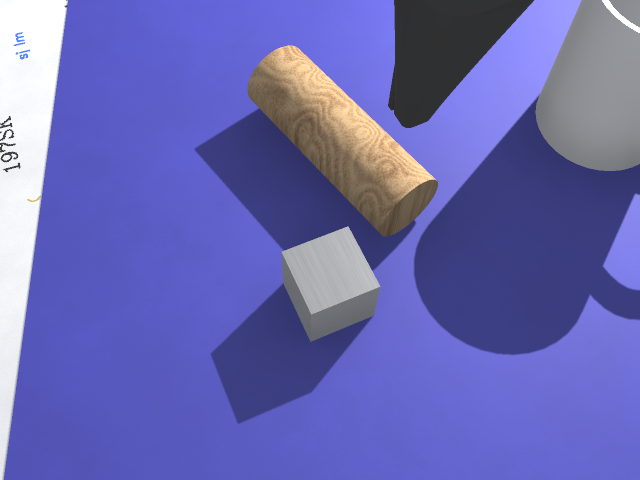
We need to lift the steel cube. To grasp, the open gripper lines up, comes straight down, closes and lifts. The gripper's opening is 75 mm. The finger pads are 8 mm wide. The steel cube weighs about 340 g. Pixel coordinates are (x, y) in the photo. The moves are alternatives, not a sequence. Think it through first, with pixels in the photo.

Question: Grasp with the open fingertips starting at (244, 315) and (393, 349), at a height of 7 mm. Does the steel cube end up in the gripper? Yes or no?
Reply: Way in: clear.
The fingers overlap it by 28 mm from their tips.
They meet a corner or a slope.
That's too steep for friction to hold.
Answer: No

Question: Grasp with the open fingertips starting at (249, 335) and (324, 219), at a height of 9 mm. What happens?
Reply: Way in: clear.
The fingers overlap it by 26 mm from their tips.
They meet a corner or a slope.
That's too steep for friction to hold.
Answer: It slips out as the fingers close.

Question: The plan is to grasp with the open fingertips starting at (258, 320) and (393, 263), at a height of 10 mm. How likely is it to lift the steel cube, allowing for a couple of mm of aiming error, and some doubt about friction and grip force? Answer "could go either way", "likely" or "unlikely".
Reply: Way in: clear.
The fingers overlap it by 25 mm from their tips.
Width at the pads: 34 mm
Once gripped, the pads press on it head-on.
Weight: about 340 g
Center of mass: (329, 284), 1 mm horizontally from the middle of where it's gripped
The pads can hold that.
Answer: likely

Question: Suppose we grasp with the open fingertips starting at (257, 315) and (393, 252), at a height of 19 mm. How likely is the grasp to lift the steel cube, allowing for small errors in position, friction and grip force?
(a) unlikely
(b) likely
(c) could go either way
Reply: Way in: clear.
The fingers overlap it by 16 mm from their tips.
Width at the pads: 35 mm
Once gripped, the pads press on it head-on.
Weight: about 340 g
Center of mass: (329, 284), 1 mm horizontally from the middle of where it's gripped
The pads can hold that.
Answer: b

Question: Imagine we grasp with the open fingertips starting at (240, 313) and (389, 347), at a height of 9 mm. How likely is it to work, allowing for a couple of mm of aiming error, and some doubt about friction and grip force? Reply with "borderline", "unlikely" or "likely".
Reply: Way in: clear.
The fingers overlap it by 27 mm from their tips.
They meet a corner or a slope.
That's too steep for friction to hold.
Answer: unlikely

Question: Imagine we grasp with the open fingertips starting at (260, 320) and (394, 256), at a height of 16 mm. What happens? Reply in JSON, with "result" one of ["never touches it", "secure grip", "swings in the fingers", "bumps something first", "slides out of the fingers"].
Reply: Way in: clear.
The fingers overlap it by 19 mm from their tips.
Width at the pads: 35 mm
Once gripped, the pads press on it head-on.
Weight: about 340 g
Center of mass: (329, 284), 1 mm horizontally from the middle of where it's gripped
The pads can hold that.
Answer: {"result": "secure grip"}
